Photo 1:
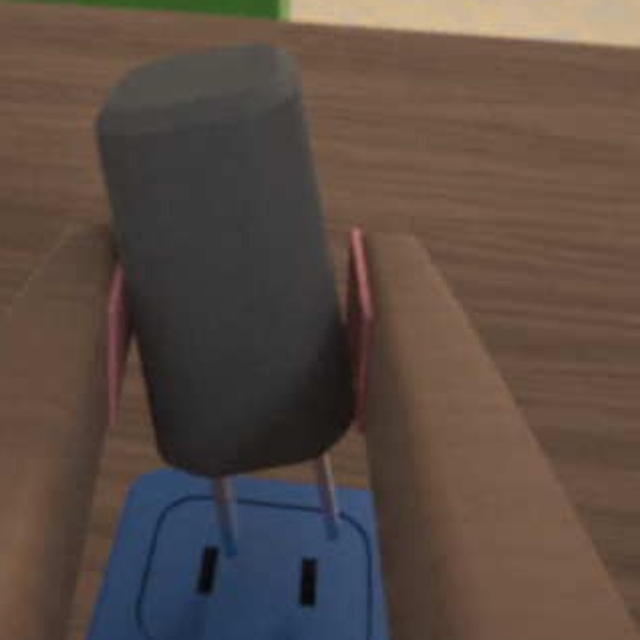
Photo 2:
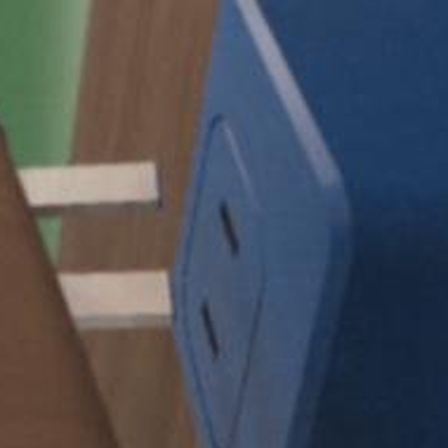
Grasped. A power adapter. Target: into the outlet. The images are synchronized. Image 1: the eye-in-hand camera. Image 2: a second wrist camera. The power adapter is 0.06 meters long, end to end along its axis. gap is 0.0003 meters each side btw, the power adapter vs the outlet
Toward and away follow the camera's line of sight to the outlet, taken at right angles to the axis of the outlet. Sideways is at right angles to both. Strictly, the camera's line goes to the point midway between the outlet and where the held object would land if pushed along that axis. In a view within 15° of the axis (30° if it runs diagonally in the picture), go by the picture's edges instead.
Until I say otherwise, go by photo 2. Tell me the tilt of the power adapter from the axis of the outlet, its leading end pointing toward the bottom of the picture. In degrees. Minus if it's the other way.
-6

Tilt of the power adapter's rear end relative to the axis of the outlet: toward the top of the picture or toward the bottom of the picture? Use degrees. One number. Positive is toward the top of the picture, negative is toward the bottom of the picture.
-6

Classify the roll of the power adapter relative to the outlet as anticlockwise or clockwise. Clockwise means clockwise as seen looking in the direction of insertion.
Anticlockwise

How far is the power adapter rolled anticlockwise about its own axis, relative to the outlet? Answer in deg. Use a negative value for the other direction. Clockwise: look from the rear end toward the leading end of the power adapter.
+6

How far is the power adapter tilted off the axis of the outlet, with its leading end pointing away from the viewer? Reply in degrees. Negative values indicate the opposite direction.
-13

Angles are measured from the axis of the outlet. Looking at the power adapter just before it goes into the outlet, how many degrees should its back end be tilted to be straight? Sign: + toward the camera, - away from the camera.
+13°
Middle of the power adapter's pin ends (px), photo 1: (282, 532)
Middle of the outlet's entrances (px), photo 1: (257, 575)
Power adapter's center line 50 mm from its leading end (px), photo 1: (210, 149)
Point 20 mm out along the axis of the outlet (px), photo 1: (264, 437)
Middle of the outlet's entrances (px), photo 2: (219, 280)
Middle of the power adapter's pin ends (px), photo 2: (167, 243)
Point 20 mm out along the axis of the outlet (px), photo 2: (19, 265)
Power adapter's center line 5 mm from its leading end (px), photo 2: (117, 245)
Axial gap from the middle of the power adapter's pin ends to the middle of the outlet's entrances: 0.53 cm
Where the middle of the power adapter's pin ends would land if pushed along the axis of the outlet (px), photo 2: (220, 247)
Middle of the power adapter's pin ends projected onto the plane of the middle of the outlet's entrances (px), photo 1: (280, 568)
